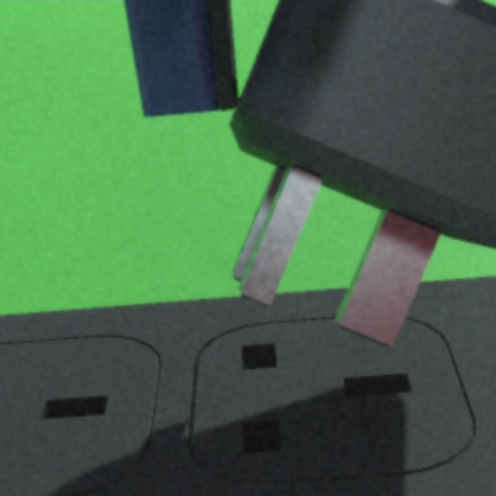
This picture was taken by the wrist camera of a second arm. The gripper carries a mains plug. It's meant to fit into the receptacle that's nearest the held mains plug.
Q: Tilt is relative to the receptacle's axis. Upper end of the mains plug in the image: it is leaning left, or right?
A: right

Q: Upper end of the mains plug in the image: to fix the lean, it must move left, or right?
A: left

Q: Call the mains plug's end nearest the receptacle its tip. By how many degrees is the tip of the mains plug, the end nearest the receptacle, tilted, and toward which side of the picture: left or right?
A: 26° to the left

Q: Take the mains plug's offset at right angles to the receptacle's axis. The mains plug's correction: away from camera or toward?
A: Away from the camera.

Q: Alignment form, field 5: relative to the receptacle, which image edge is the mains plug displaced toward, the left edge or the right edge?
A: Left edge

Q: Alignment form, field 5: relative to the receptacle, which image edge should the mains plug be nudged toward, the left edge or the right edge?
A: Right edge

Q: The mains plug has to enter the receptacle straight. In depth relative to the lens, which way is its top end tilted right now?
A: Away from the lens
